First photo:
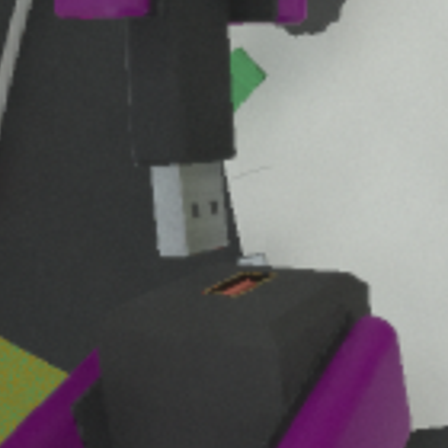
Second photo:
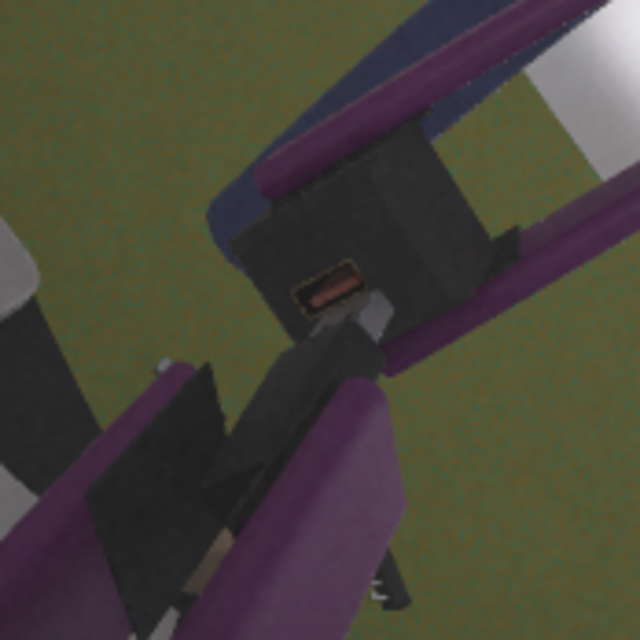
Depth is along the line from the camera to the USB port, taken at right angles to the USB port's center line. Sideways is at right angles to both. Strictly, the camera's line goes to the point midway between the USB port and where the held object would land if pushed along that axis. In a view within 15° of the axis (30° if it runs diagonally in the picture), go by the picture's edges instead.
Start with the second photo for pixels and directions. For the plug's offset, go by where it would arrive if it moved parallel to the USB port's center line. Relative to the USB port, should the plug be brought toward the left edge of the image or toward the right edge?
It should be brought toward the left edge.
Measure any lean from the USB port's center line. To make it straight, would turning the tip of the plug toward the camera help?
No
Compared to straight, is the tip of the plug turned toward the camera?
Yes
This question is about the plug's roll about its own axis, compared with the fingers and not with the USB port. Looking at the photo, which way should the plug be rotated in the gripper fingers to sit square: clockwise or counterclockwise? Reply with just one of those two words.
clockwise
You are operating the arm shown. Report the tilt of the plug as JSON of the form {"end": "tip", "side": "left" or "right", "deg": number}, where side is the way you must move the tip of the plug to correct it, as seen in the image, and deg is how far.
{"end": "tip", "side": "right", "deg": 4}
